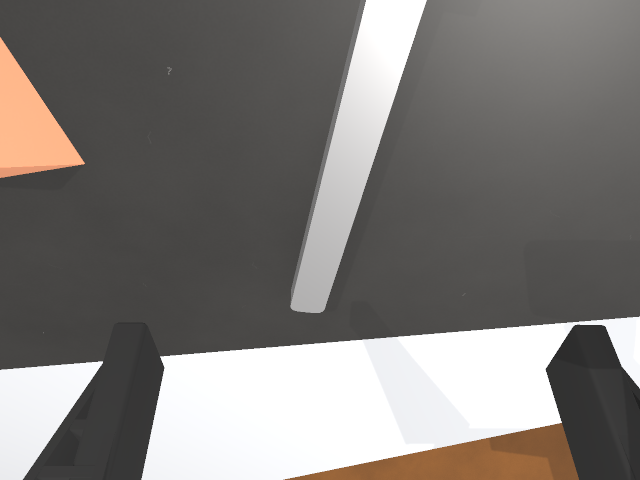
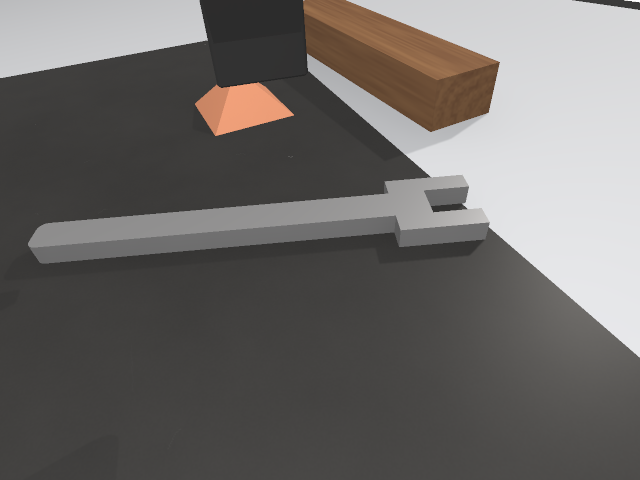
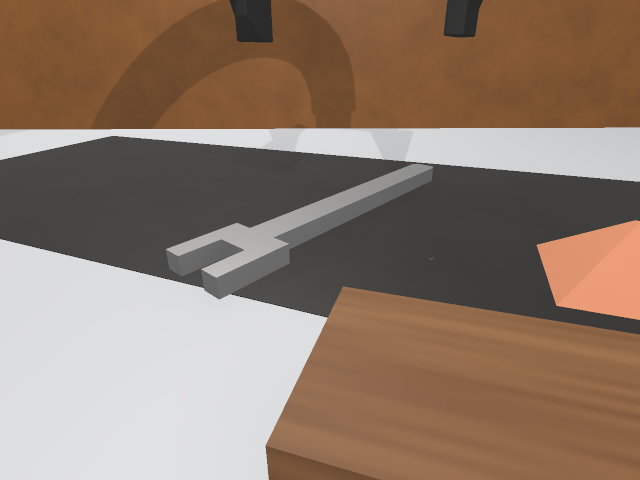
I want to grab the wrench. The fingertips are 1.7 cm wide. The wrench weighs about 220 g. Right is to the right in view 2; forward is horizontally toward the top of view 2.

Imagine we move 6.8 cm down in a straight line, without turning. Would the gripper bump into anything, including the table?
No
